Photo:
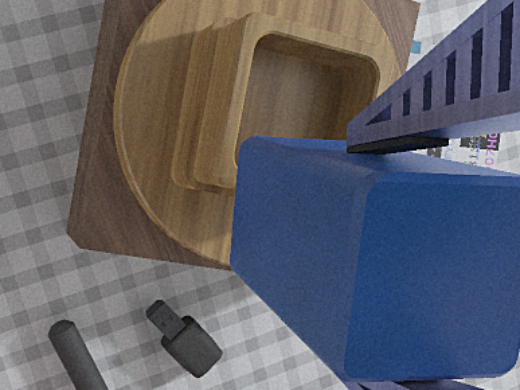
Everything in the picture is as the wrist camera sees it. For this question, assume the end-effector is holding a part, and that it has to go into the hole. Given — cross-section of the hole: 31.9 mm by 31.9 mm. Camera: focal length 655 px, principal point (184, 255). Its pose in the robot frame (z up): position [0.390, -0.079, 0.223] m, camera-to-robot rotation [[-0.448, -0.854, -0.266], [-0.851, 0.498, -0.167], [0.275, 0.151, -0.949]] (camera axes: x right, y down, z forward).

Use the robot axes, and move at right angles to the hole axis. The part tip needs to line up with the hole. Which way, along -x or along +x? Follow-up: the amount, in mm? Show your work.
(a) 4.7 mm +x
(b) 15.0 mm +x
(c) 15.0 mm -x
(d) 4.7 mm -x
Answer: Move toward the bottom of the picture ≈ -20.7 mm, along [-0.87, 0.49, 0.00]
Move to the far side ≈ 6.1 mm, along [-0.49, -0.87, 0.00]
x: -20.7 × -0.87 + 6.1 × -0.49 = 15.0 mm
So: b

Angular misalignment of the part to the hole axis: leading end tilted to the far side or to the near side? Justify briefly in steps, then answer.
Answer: Leading end at (298, 207)
50 mm back along its center line: (424, 272)
If it were straight, that would be at (448, 236)
The difference has a component of 19.7 px to the near side
At about 5.81 px/mm, that's 19.7 / 5.81 = 3.4 mm
Its tail end leans asin(3.4 / 50) = 4° that way, so its leading end points to the far side
So: far side

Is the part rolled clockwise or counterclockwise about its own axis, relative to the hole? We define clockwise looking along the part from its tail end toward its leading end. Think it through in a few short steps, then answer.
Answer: Across its leading end, its midline runs from (291, 268) to (305, 143)
Matched to the hole, that would run from (283, 268) to (314, 145)
So it's rolled about 9° counterclockwise
So: counterclockwise

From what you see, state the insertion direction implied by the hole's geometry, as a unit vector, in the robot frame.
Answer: [0.00, 0.00, -1.00]

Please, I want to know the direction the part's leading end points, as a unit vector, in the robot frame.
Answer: [0.06, -0.11, -0.99]

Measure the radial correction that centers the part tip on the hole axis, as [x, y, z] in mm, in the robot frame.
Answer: [15.0, -15.5, 0.0]

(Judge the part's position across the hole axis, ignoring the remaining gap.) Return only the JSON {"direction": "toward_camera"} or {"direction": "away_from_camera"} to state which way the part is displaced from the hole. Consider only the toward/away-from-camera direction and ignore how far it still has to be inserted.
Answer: {"direction": "toward_camera"}

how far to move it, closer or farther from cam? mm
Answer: farther, 6.1 mm

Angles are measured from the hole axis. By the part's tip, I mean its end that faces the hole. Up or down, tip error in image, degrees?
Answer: Up 6°

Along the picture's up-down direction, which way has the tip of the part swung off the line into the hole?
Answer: Upward

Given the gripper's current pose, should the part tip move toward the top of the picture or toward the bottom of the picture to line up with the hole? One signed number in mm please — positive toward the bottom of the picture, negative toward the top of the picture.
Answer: -20.7

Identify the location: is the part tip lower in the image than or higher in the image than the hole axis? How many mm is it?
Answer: lower, 20.7 mm
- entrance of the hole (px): (308, 115)
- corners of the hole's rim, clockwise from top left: (258, 28), (381, 62), (353, 195), (231, 171)
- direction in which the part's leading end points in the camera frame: [-0.20, -0.26, 0.94]
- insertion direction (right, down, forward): [-0.27, -0.15, 0.95]
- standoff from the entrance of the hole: 10.3 mm
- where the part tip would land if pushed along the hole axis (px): (279, 204)
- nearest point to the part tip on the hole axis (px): (329, 113)
